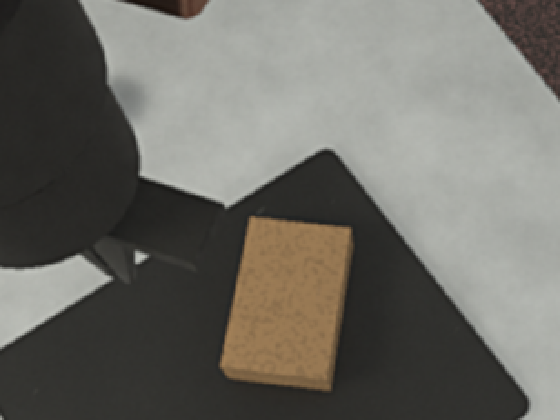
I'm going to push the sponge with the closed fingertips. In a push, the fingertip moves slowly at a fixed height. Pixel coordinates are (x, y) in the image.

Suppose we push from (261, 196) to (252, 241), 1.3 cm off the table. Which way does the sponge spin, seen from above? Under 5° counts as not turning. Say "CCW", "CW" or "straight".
CCW
